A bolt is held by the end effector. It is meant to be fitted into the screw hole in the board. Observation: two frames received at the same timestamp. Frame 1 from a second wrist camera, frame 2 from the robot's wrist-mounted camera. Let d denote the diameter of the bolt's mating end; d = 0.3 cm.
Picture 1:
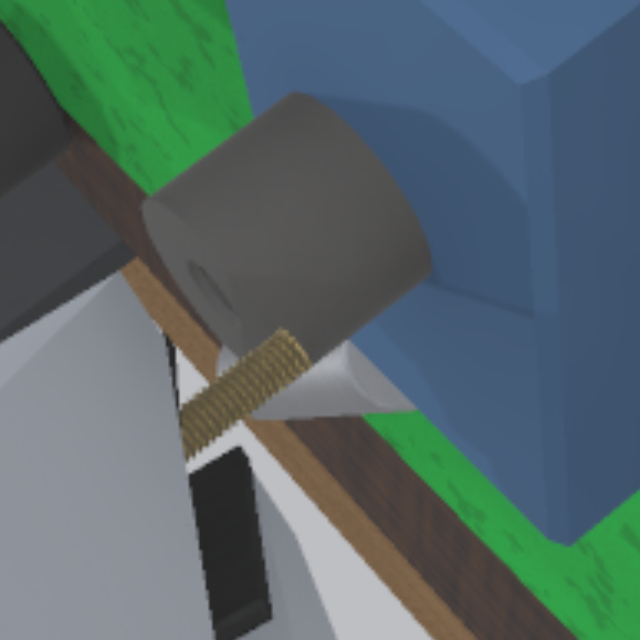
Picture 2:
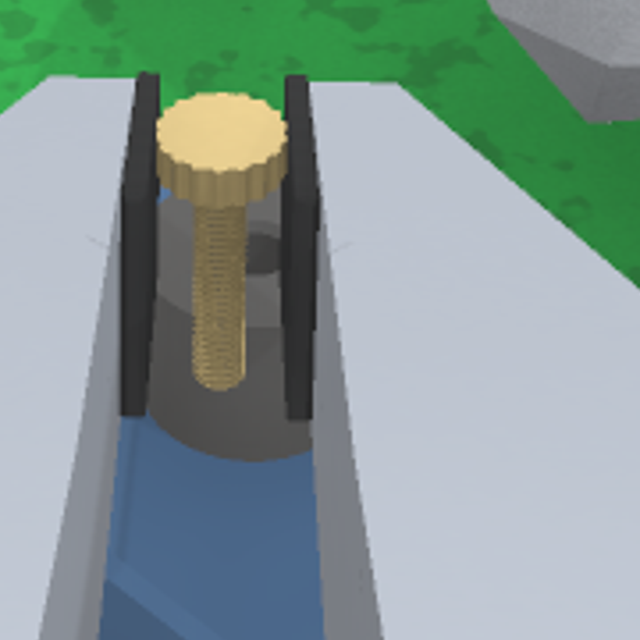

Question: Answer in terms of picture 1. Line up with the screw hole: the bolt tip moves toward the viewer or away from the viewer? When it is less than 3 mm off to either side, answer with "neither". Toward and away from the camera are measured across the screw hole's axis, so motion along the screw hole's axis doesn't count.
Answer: Away

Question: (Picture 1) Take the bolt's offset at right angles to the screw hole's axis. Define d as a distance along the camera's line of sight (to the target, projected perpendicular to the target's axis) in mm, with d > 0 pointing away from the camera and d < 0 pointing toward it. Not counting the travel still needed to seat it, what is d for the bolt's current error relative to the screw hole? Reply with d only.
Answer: -10.1

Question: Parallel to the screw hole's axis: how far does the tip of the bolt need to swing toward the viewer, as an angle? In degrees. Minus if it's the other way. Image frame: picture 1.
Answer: -2.3

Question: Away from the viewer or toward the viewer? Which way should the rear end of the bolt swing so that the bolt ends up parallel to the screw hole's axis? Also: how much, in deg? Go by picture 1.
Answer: Toward, 2.3 degrees
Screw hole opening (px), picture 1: (213, 294)
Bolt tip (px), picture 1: (296, 347)
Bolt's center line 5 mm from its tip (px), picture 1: (227, 400)
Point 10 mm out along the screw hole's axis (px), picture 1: (85, 391)
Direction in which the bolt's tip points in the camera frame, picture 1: [0.79, -0.59, 0.16]
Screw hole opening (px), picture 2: (254, 247)
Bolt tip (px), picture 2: (219, 373)
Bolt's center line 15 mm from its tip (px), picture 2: (220, 167)
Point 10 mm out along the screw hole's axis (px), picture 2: (259, 119)
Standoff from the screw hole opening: 0.2 mm
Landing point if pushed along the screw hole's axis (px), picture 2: (219, 375)
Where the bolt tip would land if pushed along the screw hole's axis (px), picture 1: (299, 345)

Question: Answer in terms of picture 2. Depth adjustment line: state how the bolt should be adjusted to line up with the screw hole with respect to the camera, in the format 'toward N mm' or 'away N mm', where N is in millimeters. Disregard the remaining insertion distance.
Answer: away 11.4 mm

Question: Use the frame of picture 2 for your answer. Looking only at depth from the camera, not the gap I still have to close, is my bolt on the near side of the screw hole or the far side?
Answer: It's on the near side.
